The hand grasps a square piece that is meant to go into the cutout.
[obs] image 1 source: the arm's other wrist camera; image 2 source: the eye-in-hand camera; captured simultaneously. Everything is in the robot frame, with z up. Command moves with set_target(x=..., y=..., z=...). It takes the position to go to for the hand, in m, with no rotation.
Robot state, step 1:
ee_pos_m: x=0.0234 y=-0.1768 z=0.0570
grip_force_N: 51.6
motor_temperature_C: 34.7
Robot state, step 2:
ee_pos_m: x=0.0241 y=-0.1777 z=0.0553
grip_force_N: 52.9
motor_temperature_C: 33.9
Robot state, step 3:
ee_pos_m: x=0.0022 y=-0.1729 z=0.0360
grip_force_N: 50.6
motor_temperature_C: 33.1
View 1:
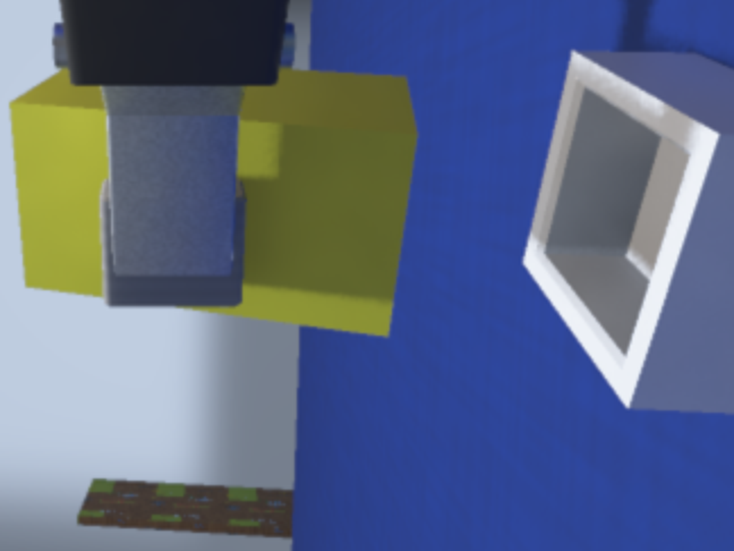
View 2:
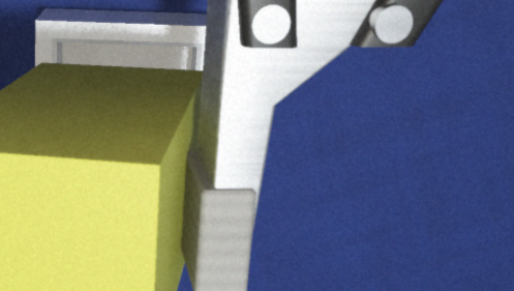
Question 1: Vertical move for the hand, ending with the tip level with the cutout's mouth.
set_target(x=0.0022, y=-0.1729, z=0.0062)
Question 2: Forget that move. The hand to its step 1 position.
set_target(x=0.0234, y=-0.1768, z=0.0570)
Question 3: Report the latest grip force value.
50.6 N
